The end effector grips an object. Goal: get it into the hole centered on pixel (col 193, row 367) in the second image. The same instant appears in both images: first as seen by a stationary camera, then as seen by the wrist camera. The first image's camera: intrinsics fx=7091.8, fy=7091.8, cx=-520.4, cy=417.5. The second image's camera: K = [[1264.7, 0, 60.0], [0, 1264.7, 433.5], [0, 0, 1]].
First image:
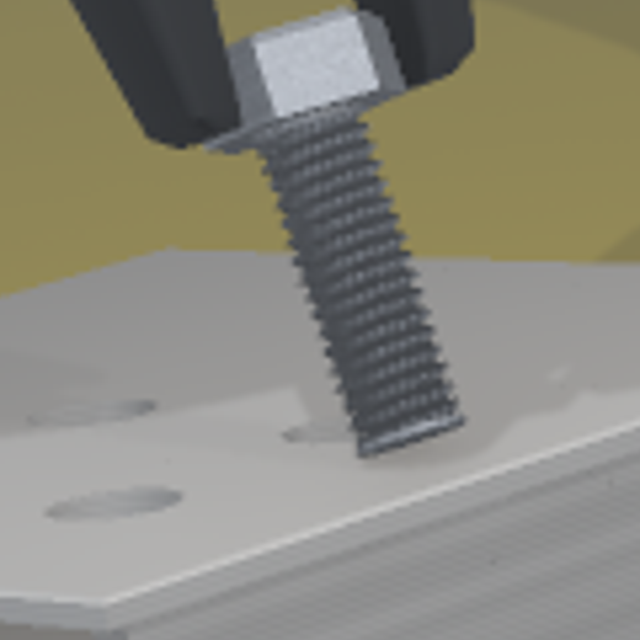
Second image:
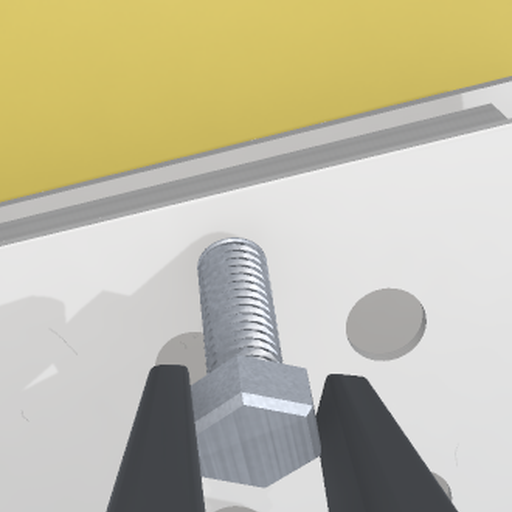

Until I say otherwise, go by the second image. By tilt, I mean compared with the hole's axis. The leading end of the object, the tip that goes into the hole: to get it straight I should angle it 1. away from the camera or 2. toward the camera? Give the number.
1

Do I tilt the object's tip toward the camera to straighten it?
No.

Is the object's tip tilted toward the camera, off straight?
Yes.

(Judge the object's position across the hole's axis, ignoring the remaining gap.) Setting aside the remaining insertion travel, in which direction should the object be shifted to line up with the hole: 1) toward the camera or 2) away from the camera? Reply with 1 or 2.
2

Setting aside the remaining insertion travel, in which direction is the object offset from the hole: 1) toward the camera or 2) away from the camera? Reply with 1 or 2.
1

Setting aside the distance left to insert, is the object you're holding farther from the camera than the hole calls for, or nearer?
Nearer

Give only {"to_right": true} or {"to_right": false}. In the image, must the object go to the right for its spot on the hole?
{"to_right": false}

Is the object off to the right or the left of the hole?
It's off to the right.

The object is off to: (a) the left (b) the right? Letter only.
b
